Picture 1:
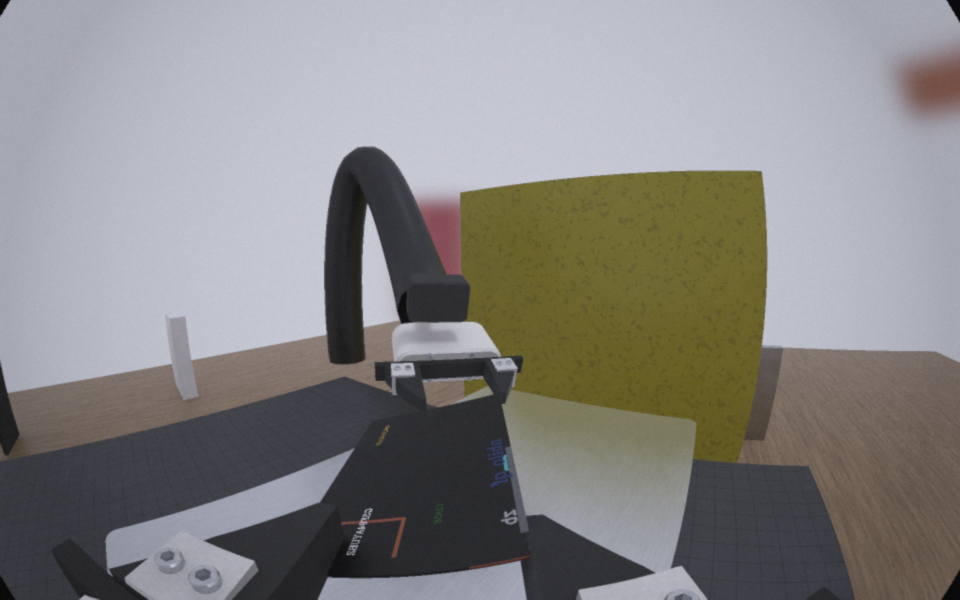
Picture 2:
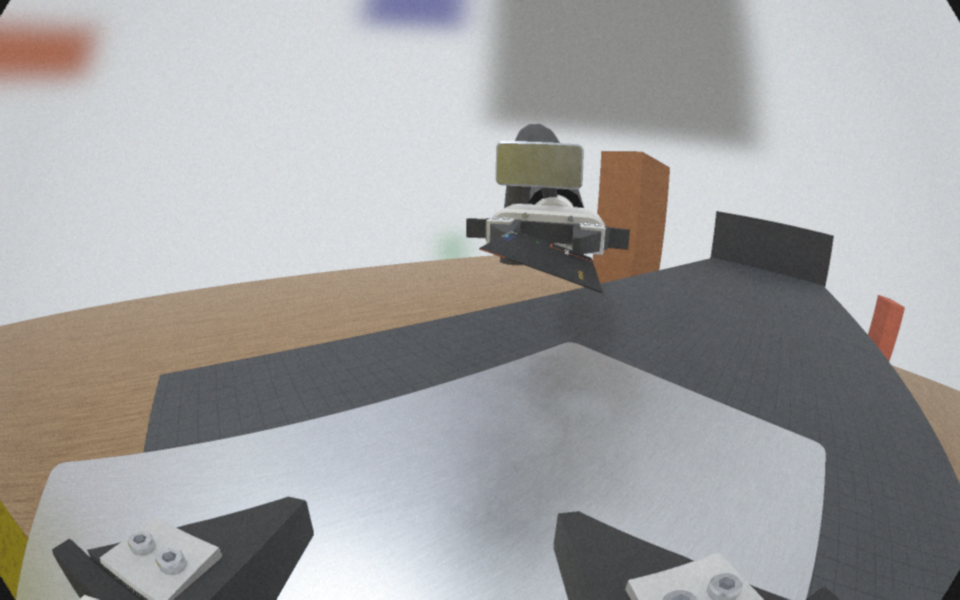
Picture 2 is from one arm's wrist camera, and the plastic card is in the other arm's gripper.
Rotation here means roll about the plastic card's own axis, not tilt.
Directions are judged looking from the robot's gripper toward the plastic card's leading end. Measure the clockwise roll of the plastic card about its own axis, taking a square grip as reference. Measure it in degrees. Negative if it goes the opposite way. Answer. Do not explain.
-15
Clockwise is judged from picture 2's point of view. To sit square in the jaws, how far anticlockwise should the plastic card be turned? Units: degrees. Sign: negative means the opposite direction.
15
